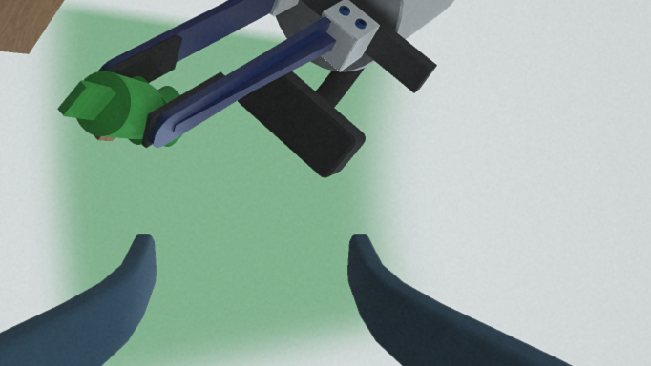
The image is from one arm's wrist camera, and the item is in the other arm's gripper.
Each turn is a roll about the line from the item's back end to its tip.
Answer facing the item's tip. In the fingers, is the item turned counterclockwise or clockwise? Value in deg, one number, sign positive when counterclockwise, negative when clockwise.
-6

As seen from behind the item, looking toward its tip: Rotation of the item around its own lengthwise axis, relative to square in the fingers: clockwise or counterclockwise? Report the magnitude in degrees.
6 degrees counterclockwise
